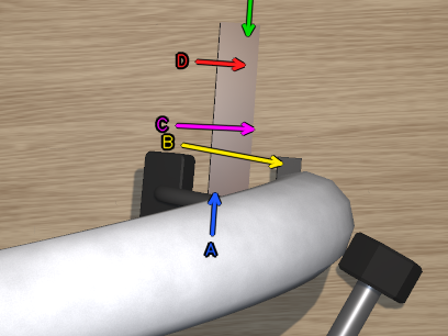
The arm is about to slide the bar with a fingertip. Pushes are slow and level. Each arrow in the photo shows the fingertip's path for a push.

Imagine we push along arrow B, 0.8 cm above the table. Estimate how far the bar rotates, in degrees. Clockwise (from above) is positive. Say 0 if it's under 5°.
-38
